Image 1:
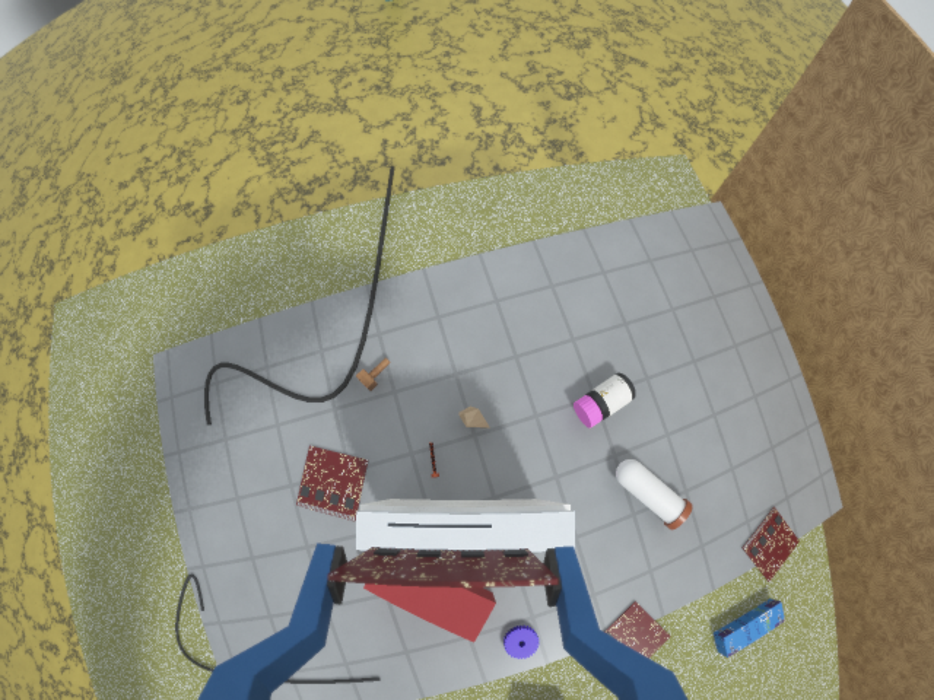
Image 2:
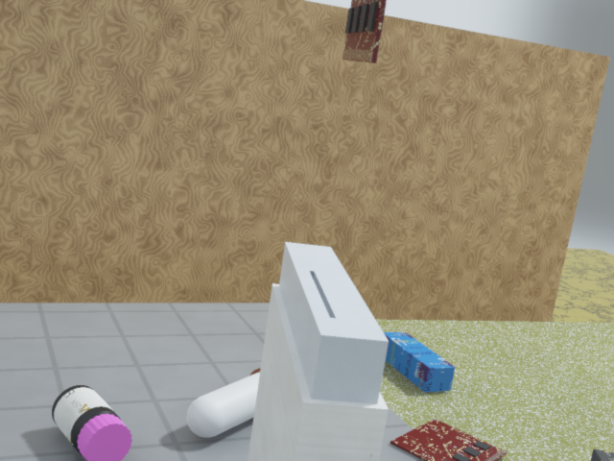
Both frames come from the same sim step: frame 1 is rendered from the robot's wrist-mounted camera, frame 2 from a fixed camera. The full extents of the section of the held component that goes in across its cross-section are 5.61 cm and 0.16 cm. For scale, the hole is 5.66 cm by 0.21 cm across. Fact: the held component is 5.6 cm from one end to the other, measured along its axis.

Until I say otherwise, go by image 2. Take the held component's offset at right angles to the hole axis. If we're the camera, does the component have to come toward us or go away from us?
toward us
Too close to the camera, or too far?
Too far.
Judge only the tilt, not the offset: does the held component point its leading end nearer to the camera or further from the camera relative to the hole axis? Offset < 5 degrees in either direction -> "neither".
neither
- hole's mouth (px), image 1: (439, 526)
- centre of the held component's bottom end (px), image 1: (449, 551)
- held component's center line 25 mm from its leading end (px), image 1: (446, 563)
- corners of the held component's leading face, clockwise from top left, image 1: (374, 546), (525, 548), (525, 552), (374, 551)
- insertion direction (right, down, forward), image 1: [-0.01, 0.29, 0.96]
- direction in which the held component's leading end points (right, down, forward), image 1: [0.00, 0.29, 0.96]
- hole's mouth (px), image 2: (321, 292)
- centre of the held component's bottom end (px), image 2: (357, 61)
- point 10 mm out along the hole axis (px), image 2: (325, 266)
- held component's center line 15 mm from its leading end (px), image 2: (364, 18)
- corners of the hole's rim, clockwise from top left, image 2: (309, 270), (314, 271), (336, 318), (329, 317)
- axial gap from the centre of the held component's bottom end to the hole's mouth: 85 mm
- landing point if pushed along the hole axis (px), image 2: (322, 286)
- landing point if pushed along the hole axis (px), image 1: (453, 529)
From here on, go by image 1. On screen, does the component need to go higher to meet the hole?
Yes
